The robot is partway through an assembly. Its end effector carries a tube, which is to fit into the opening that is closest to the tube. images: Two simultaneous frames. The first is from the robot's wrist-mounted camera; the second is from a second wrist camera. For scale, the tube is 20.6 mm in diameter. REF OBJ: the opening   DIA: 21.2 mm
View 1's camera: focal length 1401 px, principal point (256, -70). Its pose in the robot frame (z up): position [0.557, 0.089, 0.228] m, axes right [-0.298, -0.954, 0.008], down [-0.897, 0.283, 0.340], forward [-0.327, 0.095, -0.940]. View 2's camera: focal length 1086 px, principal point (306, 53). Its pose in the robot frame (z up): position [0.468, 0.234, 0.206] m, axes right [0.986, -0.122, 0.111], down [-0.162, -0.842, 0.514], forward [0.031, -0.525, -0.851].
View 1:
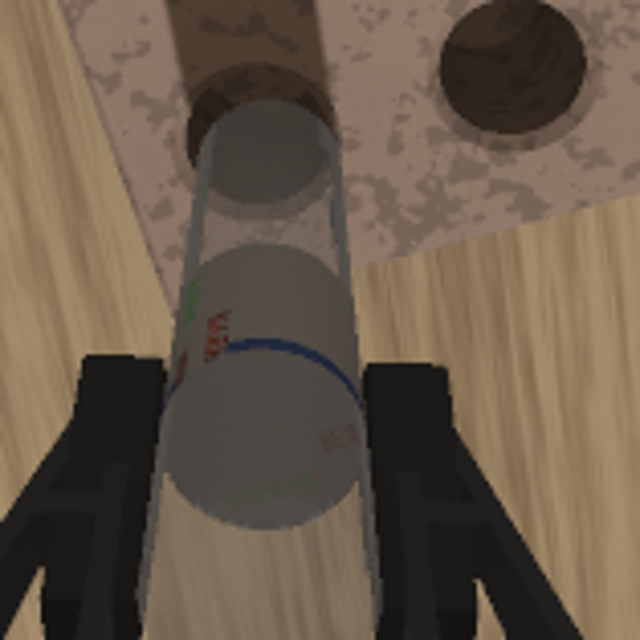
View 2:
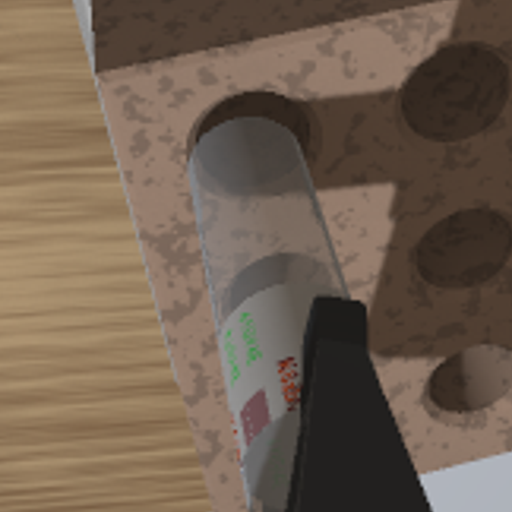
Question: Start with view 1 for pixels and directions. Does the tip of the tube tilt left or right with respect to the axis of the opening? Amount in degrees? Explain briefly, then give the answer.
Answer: Tip at (269, 163)
50 mm back along its center line: (264, 355)
If it were straight, that would be at (264, 355)
The difference has a component of 0.0 px right
At about 9.11 px/mm, that's 0.0 / 9.11 = 0.0 mm
Its rear end leans asin(0.0 / 50) = 0° that way
So: 0°
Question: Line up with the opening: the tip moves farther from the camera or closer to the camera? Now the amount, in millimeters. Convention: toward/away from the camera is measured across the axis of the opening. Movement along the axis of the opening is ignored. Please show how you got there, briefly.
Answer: View 1: tip at (269, 163), opening at (256, 144)
View 2: tip at (244, 161), opening at (255, 146)
Let g be the gap along the axis, d the offset away from view 1's camera, and s the offset to the right in view 1
s ≈ 1.9 mm
In view 1 it looks 2.7 mm out along the axis: 0.4 g + 0.92 d - 0.01 s = 2.7
In view 2 it looks 2.2 mm out along the axis: 0.59 g - 0.32 d + 0.74 s = 2.2
Solving: g = 2.4 mm, d = 1.9 mm
So: Closer, 1.9 mm
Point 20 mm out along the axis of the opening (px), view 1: (253, 206)
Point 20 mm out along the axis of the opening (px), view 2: (274, 215)
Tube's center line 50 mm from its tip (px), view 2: (297, 369)
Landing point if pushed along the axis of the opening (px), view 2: (242, 154)
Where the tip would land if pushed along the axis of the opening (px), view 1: (269, 157)
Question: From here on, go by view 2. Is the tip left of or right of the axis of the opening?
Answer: Left
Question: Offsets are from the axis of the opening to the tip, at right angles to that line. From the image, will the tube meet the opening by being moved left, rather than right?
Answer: No
